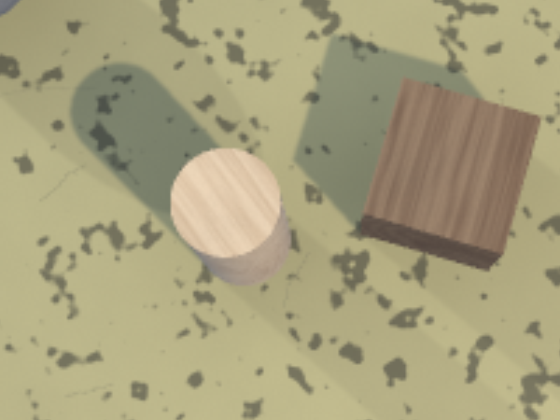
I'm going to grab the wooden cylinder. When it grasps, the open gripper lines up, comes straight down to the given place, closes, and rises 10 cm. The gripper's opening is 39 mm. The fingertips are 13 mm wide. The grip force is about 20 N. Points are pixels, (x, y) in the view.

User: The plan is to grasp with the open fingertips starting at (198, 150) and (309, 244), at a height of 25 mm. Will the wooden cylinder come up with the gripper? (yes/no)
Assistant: yes
